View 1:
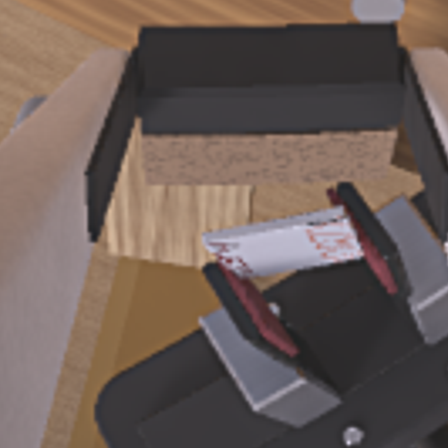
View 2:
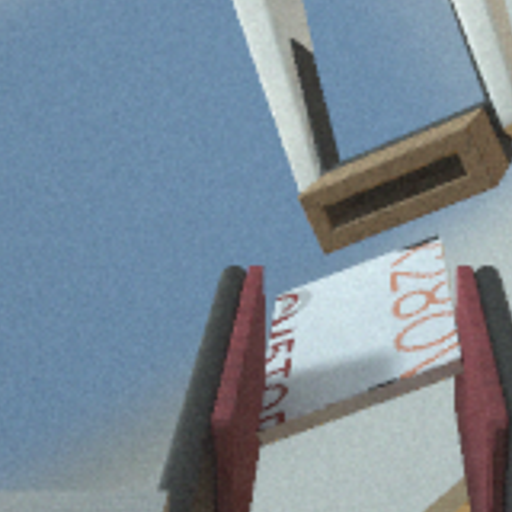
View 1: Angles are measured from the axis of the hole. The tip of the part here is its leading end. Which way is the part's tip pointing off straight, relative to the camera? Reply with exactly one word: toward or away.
toward
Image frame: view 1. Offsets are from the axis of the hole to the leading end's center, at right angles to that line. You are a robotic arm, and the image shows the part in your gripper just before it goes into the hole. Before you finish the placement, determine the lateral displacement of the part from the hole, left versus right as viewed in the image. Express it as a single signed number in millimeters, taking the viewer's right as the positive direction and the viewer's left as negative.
+2.1 mm
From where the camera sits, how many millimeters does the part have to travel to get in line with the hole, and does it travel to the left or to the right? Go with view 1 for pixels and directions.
2.1 mm, to the left
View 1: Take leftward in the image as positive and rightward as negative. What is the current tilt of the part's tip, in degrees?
12°
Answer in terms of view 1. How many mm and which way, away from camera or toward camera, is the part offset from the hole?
3.7 mm away from the camera.
